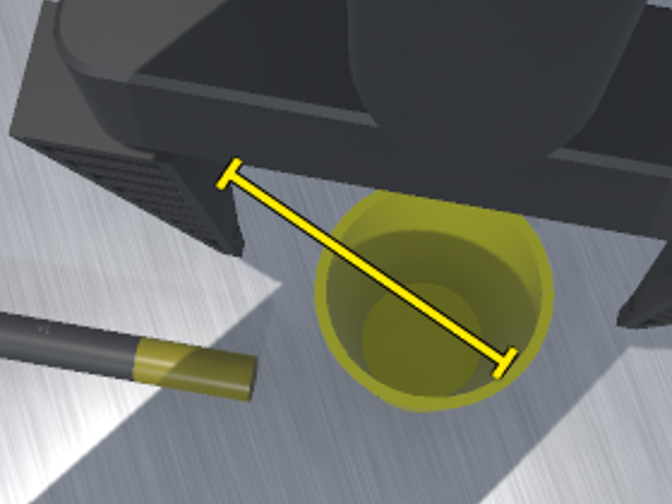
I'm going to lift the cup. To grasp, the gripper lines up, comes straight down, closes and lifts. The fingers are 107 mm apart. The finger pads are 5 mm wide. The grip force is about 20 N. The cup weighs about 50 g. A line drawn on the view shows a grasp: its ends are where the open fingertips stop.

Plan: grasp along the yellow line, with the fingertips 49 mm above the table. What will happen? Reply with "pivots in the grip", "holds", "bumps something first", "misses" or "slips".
bumps something first
